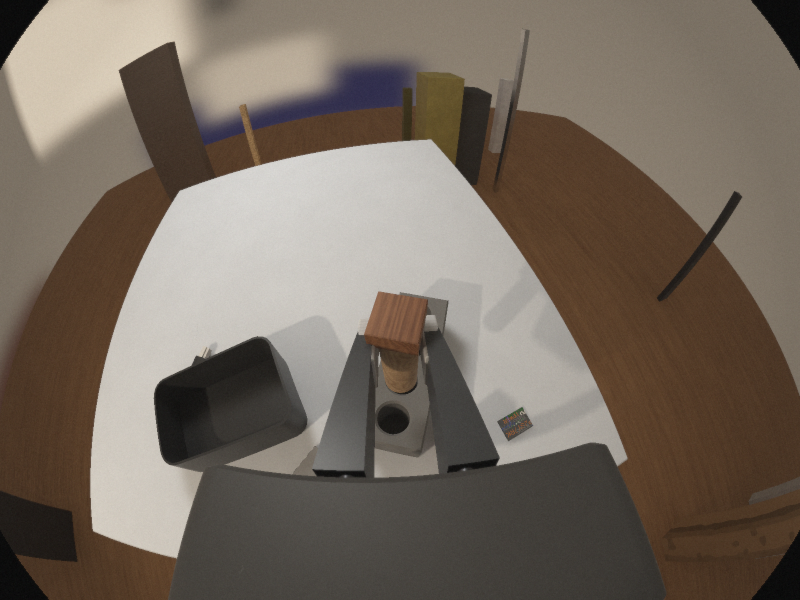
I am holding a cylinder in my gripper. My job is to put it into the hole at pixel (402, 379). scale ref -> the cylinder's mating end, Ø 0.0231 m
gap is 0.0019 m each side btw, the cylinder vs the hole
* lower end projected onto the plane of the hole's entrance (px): (400, 394)
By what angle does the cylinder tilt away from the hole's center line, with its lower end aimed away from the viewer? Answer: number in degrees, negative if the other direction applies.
1
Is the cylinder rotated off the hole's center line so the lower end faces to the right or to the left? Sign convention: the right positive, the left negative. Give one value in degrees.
1
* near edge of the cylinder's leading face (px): (400, 392)
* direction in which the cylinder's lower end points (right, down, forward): [0.02, 0.59, 0.81]
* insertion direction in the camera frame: [0.00, 0.60, 0.80]
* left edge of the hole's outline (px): (387, 378)
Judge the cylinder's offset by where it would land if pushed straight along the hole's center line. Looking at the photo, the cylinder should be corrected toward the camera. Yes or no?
No
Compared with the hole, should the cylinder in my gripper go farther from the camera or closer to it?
It should go farther from the camera.
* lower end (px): (400, 377)
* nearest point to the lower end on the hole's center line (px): (403, 359)
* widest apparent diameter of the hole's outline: 31 px
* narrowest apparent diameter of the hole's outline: 29 px
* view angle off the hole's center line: 21°
